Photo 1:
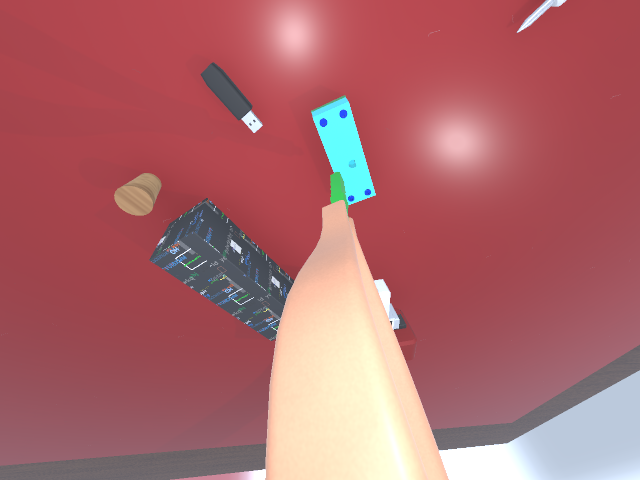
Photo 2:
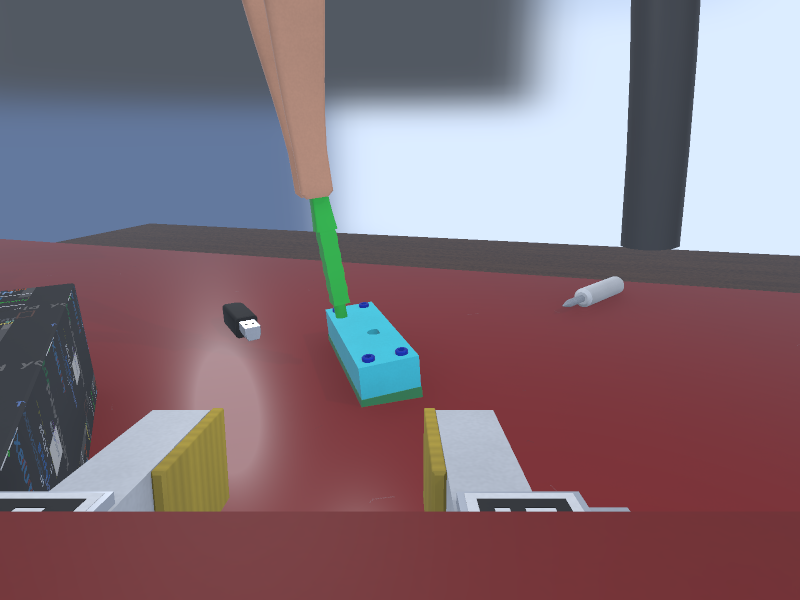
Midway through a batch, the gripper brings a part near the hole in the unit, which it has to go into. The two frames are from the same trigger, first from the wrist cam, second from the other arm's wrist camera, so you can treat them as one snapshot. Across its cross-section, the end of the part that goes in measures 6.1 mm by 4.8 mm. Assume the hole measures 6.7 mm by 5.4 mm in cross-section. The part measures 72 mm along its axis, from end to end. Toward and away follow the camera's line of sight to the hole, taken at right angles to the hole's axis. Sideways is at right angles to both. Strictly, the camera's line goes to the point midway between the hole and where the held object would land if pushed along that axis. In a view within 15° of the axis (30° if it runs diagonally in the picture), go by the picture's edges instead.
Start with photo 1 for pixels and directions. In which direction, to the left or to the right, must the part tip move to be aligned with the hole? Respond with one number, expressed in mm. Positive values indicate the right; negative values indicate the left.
+13

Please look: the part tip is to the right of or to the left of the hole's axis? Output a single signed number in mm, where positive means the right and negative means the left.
-13

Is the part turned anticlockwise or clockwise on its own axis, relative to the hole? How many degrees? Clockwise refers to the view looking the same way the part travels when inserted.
Hard to tell from this view: somewhere between 4° clockwise and 28° anticlockwise. A closer look or another angle would help.

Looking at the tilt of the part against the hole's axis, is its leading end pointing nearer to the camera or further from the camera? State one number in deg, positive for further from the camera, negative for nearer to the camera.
+4

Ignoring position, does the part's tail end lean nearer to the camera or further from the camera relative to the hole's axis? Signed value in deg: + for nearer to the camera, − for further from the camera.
+4

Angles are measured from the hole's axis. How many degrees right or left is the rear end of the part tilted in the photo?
4° left.
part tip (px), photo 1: (337, 175)
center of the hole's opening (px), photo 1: (352, 164)
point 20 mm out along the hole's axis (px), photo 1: (357, 175)
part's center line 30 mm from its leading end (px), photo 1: (338, 194)
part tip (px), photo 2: (342, 316)
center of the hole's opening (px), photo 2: (374, 331)
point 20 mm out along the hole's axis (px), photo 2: (370, 290)
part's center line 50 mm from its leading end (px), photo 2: (319, 203)
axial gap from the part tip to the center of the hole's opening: 10 mm
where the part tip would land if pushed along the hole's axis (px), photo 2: (345, 336)
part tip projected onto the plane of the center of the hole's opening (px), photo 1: (335, 169)

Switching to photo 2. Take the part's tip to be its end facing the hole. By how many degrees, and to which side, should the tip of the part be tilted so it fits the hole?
4° to the left

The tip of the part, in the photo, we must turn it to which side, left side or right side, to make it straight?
left
